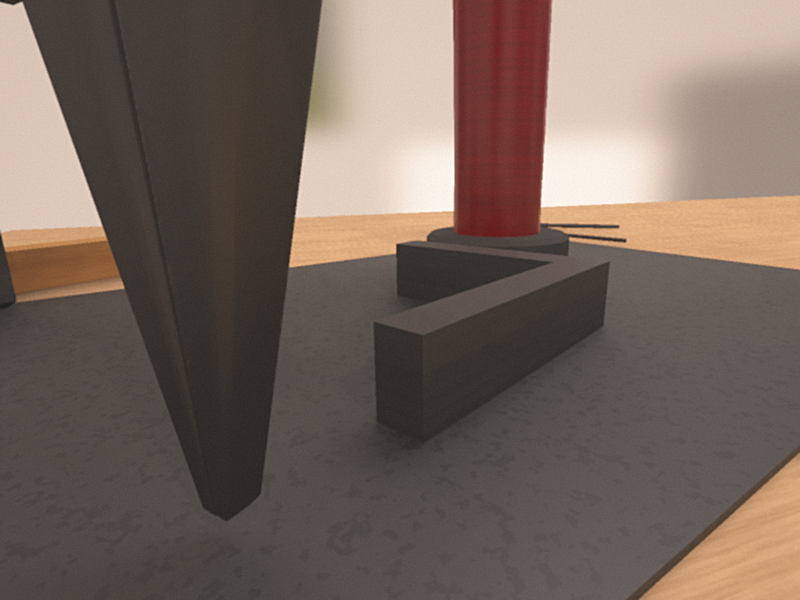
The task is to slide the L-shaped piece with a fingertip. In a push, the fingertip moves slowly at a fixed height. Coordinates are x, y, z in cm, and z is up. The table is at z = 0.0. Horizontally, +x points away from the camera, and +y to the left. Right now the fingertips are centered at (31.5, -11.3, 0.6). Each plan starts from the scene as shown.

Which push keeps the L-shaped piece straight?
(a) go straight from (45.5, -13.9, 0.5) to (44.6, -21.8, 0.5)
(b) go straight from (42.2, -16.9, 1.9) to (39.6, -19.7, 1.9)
(b)

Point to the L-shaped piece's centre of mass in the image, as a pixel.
(495, 300)

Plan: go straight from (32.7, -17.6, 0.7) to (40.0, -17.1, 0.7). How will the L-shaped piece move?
It slides, and turns clockwise by about 15° (seen from above).

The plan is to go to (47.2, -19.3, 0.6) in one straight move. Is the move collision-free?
No.

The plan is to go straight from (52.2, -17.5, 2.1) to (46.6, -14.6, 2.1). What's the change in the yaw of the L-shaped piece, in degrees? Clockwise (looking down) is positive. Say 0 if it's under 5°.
-13
